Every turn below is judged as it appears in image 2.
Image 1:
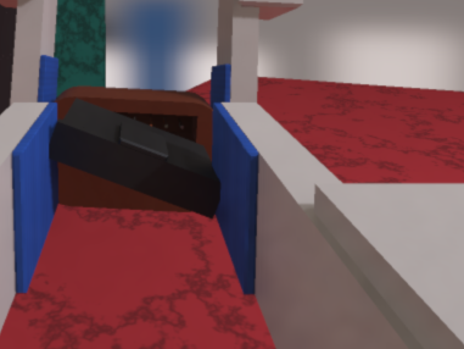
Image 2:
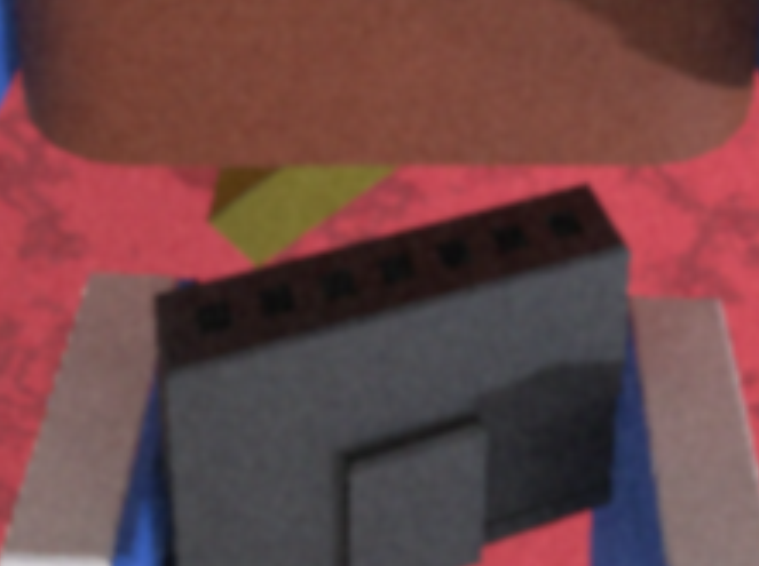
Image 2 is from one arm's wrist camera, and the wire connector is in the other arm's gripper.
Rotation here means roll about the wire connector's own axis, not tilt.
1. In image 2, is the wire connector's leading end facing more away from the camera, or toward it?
toward
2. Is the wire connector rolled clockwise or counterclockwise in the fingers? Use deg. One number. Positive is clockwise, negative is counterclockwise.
-20.7
